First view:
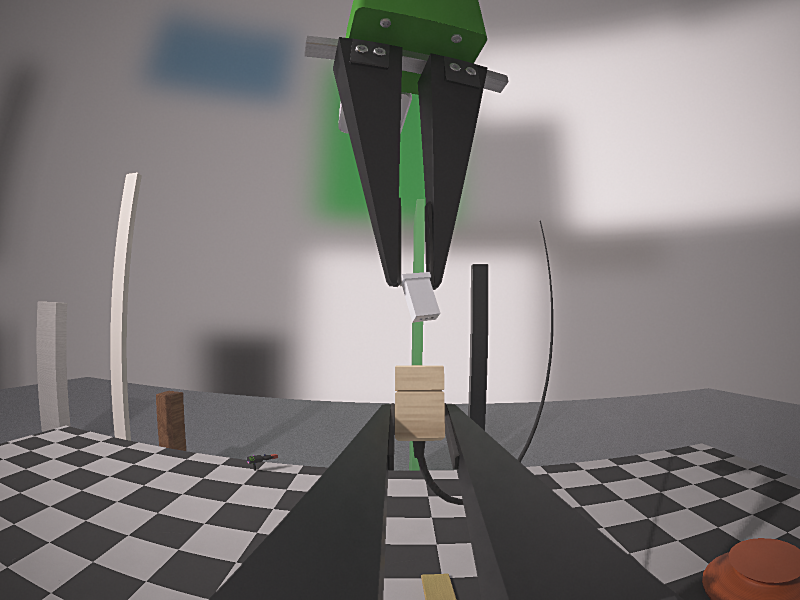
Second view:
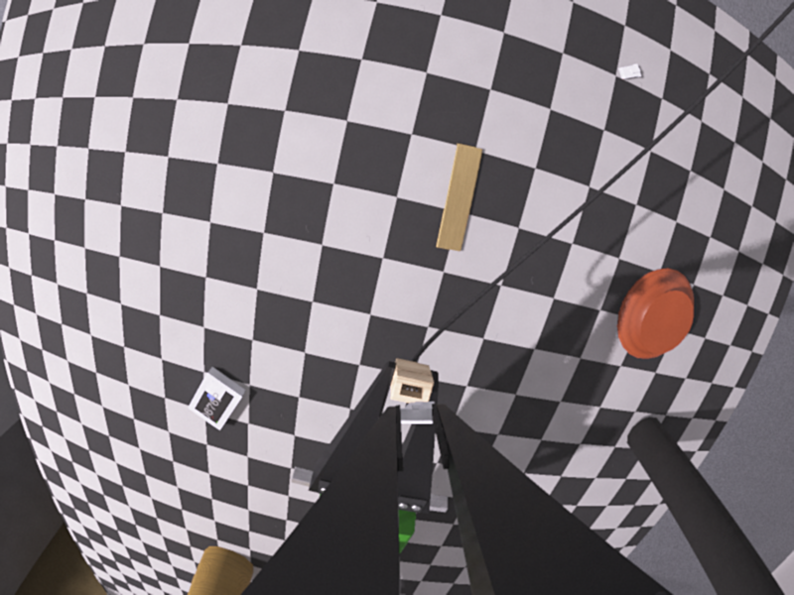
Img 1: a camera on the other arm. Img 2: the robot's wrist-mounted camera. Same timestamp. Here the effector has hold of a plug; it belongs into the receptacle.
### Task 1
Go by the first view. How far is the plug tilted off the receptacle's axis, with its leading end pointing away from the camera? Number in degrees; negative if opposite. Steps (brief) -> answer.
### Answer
Leading end at [426, 318]
10 mm back along its center line: [418, 293]
If it were straight, that would be at [426, 290]
The difference has a component of 1.5 px farther from the camera
At about 0.78 px/mm, that's 1.5 / 0.78 = 1.9 mm
Its tail end leans asin(1.9 / 10) = 11° that way, so its leading end points closer to the camera
Final answer: -11
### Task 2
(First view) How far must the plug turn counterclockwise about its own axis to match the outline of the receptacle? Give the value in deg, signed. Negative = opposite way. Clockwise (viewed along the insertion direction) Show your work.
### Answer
Across its leading end, its midline runs from [414, 320] to [438, 317]
Matched to the receptacle, that would run from [413, 321] to [439, 315]
So it's rolled about 16° counterclockwise
Final answer: -16
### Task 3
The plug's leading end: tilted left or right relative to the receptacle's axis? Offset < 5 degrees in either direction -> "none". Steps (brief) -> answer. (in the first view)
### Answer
Leading end at [426, 318]
10 mm back along its center line: [418, 293]
If it were straight, that would be at [426, 290]
The difference has a component of 7.3 px left
At about 2.88 px/mm, that's 7.3 / 2.88 = 2.5 mm
Its tail end leans asin(2.5 / 10) = 14° that way, so its leading end points right
Final answer: right
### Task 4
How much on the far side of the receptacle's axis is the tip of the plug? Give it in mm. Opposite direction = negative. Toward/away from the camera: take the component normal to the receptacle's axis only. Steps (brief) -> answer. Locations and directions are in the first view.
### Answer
The first view: leading end at [426, 318], receptacle at [418, 367]
The second view: leading end at [422, 407], receptacle at [412, 391]
Let g be the gap along the axis, d the offset away from the first view's camera, and s the offset to the right in the first view
s ≈ 2.8 mm
In the first view it looks 16.4 mm out along the axis: 1.0 g - 0.09 d = 16.4
In the second view it looks 6.5 mm out along the axis: 0.39 g - 0.85 d + 0.36 s = 6.5
Solving: g = 16.5 mm, d = 1.1 mm
Final answer: 1.1
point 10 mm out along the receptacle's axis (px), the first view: [418, 337]
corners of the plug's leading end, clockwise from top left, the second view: [410, 401], [434, 401], [434, 413], [410, 413]
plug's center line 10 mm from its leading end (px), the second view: [418, 412]
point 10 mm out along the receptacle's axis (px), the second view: [413, 401]
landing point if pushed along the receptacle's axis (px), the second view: [419, 390]
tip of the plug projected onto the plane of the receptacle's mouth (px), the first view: [427, 367]
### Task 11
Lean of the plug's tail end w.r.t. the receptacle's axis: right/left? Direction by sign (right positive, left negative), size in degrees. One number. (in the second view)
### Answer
-9
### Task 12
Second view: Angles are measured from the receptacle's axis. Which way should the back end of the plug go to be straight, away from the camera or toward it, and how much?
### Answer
Away from the camera, 16 degrees.
